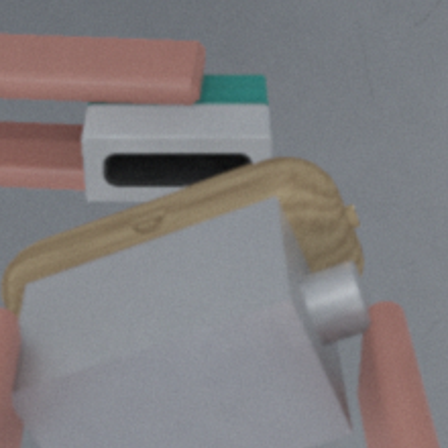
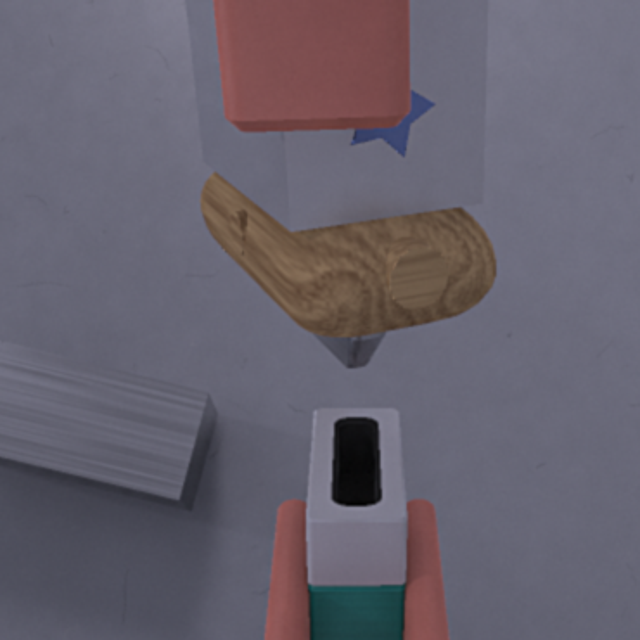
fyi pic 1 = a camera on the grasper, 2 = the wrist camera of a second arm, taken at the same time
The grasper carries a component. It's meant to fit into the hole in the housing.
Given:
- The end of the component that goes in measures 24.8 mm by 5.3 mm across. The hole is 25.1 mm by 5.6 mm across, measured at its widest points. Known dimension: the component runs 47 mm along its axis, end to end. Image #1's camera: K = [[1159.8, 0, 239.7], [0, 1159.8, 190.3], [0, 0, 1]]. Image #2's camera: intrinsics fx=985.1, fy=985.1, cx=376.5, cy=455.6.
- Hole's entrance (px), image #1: (177, 169)
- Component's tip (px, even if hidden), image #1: (182, 215)
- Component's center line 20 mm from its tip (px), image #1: (182, 288)
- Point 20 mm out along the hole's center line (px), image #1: (175, 236)
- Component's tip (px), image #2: (339, 348)
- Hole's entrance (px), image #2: (356, 458)
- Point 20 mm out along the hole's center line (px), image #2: (356, 336)
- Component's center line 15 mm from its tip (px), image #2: (334, 245)
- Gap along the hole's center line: 17.7 mm
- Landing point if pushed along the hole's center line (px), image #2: (340, 454)
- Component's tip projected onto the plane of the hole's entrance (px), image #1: (183, 158)
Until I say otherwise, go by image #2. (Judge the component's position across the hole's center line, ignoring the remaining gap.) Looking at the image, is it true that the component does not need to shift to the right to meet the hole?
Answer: No
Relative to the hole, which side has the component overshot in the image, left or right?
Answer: Left
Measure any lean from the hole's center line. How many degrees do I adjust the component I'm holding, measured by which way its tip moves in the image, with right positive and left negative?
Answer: -2°
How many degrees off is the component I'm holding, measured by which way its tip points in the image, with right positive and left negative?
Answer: 2°
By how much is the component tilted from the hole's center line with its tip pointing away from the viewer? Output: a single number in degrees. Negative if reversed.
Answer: -1
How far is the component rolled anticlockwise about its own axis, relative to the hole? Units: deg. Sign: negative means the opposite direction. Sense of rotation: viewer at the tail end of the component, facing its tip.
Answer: 22
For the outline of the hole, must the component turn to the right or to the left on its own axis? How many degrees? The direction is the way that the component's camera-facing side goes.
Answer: 22 deg left
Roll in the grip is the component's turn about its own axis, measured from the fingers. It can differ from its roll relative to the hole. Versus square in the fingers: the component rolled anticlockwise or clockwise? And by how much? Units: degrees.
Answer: 22 deg anticlockwise
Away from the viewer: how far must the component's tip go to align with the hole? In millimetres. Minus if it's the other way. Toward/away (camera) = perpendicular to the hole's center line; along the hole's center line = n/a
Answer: -1.2
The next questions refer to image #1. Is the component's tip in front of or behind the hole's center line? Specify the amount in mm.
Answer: 2.5 mm in front
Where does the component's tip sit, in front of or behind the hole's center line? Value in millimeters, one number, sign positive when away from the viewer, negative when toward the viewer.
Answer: -2.5
